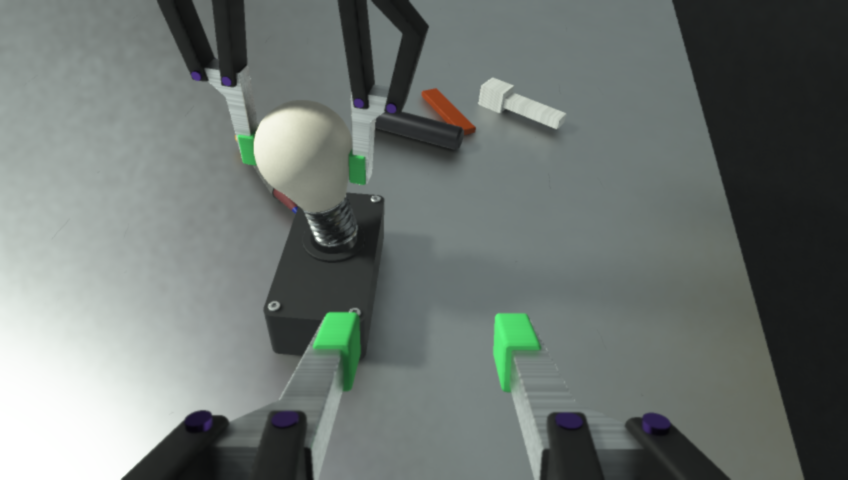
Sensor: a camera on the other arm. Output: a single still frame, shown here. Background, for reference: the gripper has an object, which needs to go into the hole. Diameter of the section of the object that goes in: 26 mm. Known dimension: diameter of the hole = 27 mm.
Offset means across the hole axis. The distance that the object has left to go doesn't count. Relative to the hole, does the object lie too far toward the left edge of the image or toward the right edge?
It lies too far toward the right edge.
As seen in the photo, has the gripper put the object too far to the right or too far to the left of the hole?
It has put it too far to the right.
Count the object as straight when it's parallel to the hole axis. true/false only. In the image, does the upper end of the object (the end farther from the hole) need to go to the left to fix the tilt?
false
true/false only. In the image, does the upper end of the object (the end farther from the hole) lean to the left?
true
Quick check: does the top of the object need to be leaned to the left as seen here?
No.
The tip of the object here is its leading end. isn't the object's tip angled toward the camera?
yes
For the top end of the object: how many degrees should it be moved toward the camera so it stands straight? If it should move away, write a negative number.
+7°
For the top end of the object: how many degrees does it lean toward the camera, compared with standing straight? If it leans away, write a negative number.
-7°
